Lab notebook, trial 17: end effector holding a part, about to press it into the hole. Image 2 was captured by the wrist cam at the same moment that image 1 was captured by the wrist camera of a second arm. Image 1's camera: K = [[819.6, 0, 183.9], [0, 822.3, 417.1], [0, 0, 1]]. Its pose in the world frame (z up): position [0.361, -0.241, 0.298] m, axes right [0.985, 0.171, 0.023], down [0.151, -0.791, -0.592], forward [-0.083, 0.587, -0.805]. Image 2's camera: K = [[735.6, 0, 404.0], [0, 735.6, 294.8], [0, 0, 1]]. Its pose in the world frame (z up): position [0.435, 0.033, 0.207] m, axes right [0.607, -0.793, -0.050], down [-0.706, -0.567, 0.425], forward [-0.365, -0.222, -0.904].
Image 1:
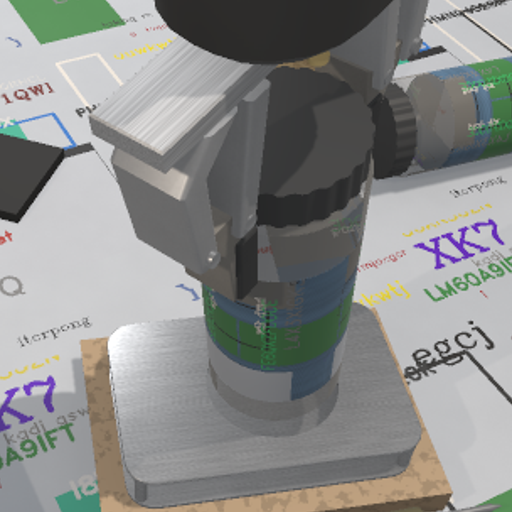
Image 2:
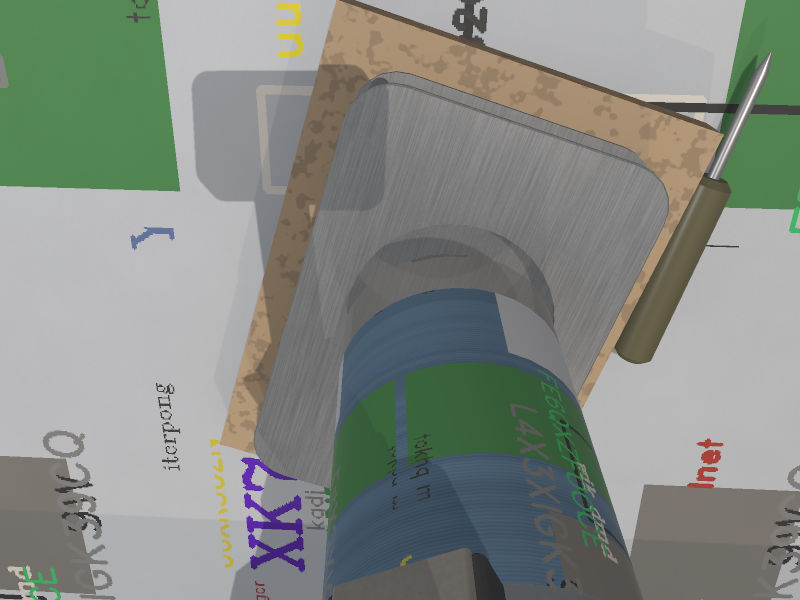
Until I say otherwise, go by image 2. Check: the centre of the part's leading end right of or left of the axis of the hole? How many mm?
left, 0.9 mm
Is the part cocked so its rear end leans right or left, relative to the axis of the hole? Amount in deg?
right, 4.0°
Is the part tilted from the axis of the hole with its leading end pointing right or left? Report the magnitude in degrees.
left, 4.0°
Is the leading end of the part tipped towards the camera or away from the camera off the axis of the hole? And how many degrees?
towards, 8.9°
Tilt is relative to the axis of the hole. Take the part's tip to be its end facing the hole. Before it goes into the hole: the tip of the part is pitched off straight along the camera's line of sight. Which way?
Toward the lens
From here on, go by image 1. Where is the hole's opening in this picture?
(272, 382)
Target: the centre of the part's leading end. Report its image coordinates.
(274, 365)
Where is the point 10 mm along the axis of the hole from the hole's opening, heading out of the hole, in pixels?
(274, 367)
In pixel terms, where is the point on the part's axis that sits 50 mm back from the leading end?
(276, 289)
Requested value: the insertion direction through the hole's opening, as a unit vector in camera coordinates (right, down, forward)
[-0.02, 0.59, 0.81]
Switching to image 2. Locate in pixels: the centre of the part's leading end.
(446, 339)
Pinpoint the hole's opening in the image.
(449, 321)
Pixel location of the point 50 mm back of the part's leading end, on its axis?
(465, 493)
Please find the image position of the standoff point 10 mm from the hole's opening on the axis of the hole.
(450, 339)
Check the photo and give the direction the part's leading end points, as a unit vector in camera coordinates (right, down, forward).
[-0.02, -0.56, 0.83]
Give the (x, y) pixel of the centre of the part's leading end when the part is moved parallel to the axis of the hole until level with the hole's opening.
(446, 320)
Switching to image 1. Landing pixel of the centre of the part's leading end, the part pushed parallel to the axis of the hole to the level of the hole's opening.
(271, 381)
